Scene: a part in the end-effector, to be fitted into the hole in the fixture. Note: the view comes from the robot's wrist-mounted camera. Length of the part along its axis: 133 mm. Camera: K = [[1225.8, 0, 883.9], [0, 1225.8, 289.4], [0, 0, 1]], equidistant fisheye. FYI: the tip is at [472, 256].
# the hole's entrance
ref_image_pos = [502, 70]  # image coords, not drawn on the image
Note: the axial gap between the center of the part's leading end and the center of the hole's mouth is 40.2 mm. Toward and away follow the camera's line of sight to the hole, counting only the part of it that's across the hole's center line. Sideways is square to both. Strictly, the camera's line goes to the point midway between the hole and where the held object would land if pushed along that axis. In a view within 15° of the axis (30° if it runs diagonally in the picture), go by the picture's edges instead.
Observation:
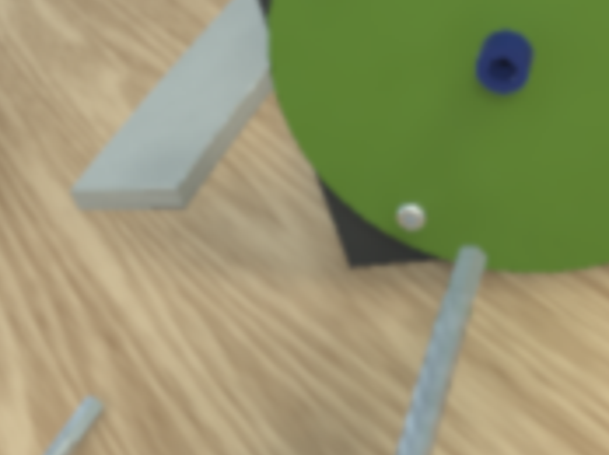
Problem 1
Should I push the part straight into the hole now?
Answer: Not yet. Tilt the part's tail end 3° to the right and 3° nearer to the camera, pivoting on its tip. Move the part 3 mm to the left and 7 mm nearer to the camera. Then slide it straight in.
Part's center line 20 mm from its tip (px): [442, 354]
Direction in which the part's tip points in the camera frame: [-0.04, -0.68, 0.73]
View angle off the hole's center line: 33°
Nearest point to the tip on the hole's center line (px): [460, 217]
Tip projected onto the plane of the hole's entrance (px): [510, 106]
